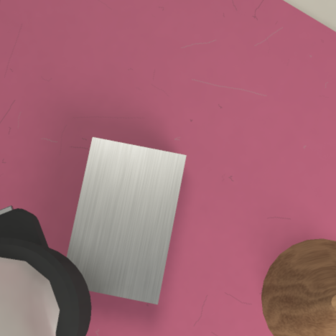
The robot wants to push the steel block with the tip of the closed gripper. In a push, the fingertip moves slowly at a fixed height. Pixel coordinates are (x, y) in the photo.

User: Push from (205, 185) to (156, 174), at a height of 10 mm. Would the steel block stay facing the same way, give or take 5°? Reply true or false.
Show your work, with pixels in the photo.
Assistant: In the photo, it goes mostly left.
The center of mass is at (125, 221).
The push's line passes above the center of mass.
Pushing left, above the center of mass, turns it counterclockwise.
Answer: false
